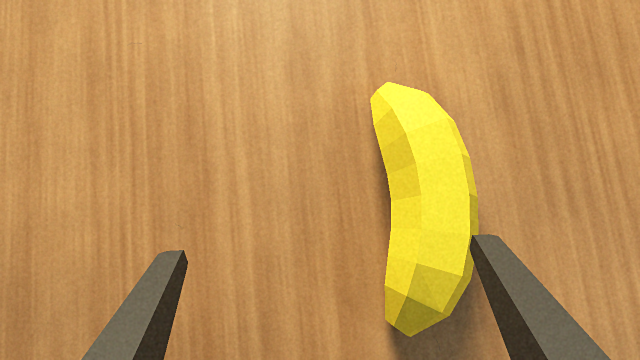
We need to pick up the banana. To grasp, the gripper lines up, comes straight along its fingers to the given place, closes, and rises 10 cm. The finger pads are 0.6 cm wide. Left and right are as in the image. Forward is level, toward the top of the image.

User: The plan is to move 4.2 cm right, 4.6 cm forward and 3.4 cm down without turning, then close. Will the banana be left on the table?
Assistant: Yes.

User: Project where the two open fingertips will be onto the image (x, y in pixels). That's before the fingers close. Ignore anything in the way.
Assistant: [338, 127] and [545, 115]

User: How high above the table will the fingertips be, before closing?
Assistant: 3.8 cm
